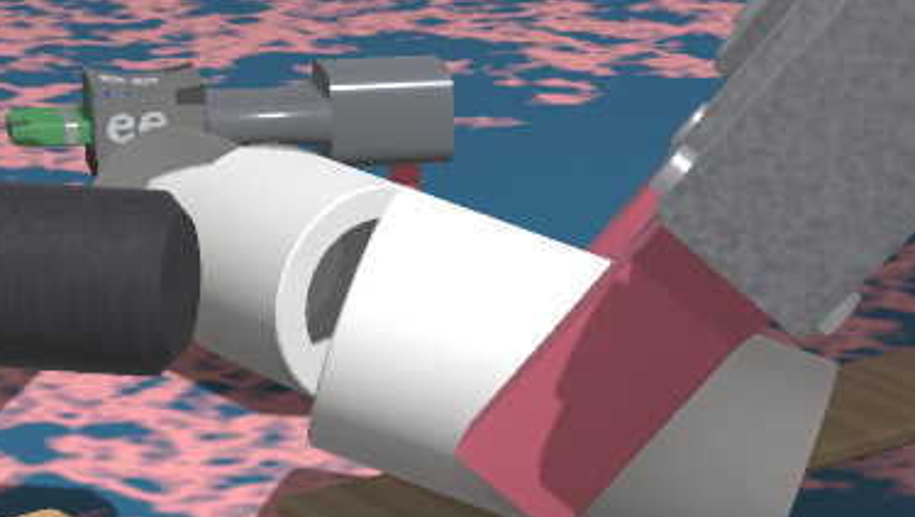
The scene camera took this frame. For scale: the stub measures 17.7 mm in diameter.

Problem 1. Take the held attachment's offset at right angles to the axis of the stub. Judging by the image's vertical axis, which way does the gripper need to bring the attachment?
Up

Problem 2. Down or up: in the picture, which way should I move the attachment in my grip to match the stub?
up

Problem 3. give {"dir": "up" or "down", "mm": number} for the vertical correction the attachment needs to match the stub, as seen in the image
{"dir": "up", "mm": 1.9}

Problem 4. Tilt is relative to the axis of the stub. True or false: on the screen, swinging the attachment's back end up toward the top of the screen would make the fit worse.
False

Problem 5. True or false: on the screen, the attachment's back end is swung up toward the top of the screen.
False

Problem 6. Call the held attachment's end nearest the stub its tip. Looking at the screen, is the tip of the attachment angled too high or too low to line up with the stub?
Too high

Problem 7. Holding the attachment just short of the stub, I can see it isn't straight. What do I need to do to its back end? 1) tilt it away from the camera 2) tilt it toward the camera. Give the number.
2

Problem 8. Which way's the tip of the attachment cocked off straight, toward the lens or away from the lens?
Toward

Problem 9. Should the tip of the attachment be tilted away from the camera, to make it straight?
Yes

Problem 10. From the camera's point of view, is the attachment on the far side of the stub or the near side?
The far side
